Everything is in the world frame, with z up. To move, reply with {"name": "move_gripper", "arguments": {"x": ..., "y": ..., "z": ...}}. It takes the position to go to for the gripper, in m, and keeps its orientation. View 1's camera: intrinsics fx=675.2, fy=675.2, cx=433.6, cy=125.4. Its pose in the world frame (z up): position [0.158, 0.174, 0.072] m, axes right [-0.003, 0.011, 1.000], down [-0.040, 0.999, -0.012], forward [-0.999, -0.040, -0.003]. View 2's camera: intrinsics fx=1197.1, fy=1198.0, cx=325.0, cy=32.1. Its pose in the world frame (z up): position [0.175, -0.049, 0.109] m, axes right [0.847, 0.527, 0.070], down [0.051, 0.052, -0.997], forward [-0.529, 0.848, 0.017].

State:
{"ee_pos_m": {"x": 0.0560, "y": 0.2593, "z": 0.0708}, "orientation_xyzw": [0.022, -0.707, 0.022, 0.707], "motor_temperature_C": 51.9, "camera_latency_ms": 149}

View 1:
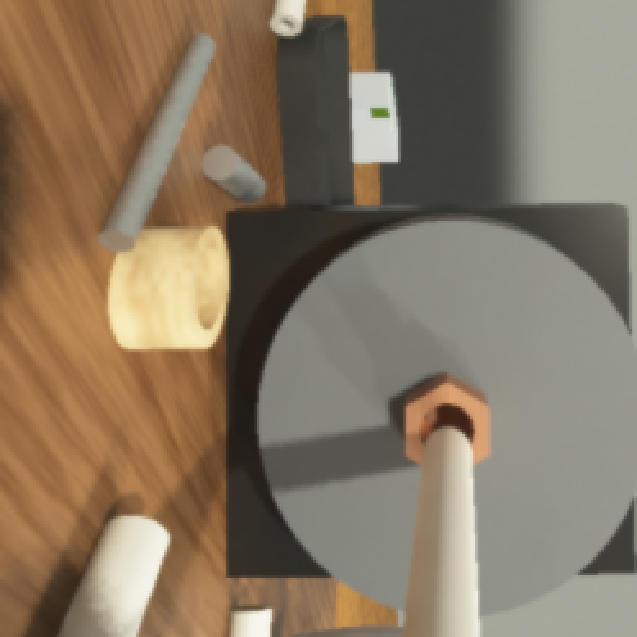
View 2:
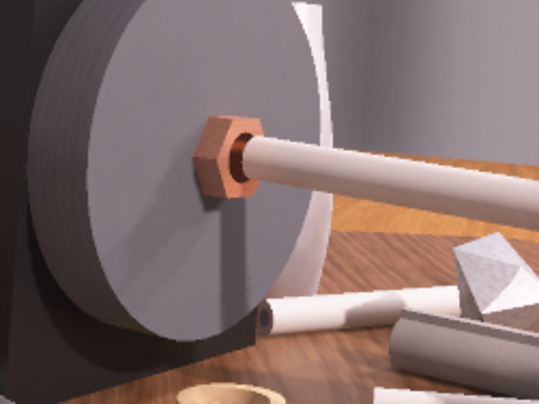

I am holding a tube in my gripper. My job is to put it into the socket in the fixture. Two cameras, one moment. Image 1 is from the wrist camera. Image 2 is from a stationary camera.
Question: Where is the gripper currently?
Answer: {"x": 0.0560, "y": 0.2593, "z": 0.0708}
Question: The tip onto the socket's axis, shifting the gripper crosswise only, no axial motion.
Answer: {"name": "move_gripper", "arguments": {"x": 0.0560, "y": 0.2537, "z": 0.0709}}
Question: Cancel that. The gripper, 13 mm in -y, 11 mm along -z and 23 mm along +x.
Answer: {"name": "move_gripper", "arguments": {"x": 0.0790, "y": 0.2463, "z": 0.0598}}
